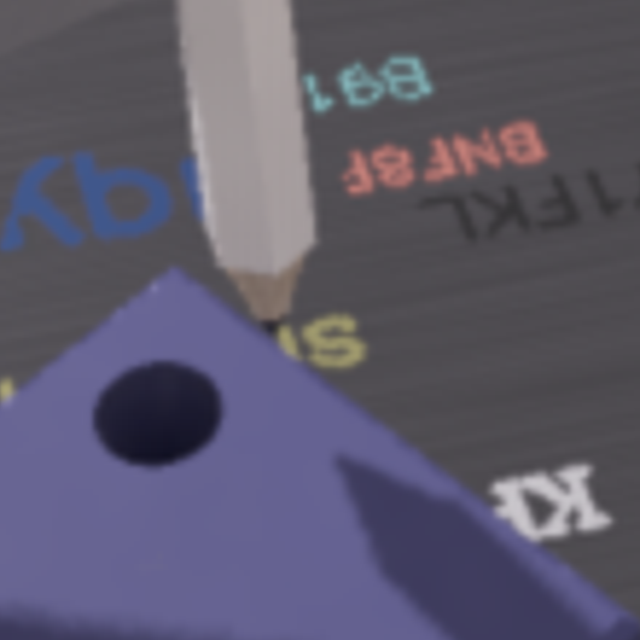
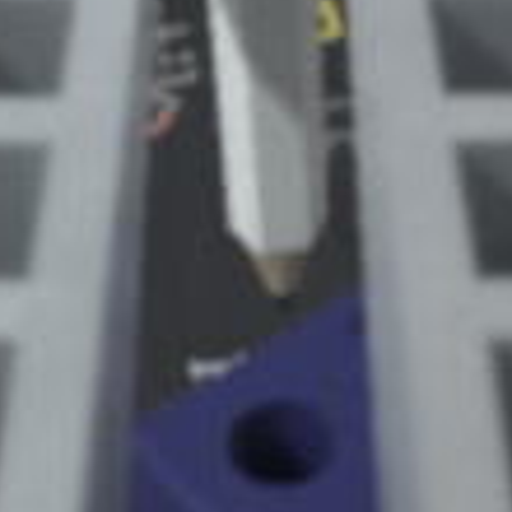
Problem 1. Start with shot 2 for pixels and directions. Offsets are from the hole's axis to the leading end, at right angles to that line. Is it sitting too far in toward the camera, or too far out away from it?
Too far out away from it
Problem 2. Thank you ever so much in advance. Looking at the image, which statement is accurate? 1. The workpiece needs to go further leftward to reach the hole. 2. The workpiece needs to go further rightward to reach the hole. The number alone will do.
1
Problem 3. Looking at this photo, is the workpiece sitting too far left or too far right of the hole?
It's sitting too far right.
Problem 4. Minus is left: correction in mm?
-1.2 mm
